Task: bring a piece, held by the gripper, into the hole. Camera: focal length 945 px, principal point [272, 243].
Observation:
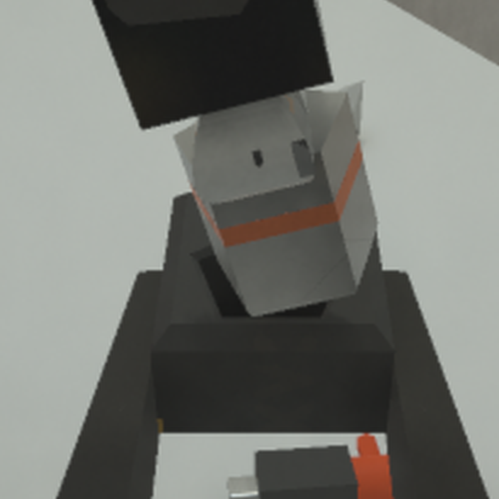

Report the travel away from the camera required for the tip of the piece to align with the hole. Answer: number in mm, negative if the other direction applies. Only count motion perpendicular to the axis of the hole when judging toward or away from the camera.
11
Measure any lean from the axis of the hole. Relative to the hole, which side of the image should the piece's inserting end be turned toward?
Left
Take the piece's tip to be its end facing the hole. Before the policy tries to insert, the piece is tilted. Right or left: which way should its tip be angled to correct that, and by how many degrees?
Left, 15 degrees
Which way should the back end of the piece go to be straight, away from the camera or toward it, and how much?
Toward the camera, 2 degrees.
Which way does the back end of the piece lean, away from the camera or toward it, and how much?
Away from the camera, 2 degrees.
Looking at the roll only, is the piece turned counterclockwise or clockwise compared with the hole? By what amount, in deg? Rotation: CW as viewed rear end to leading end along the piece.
counterclockwise, 2°
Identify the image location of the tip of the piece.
[300, 263]
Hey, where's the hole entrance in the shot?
[271, 270]
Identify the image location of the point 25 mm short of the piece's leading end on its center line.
[243, 74]
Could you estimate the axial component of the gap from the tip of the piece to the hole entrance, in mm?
10 mm
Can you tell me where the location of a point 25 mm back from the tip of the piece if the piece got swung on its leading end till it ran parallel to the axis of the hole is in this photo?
[304, 71]
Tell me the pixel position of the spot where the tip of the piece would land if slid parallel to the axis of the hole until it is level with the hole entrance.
[299, 325]
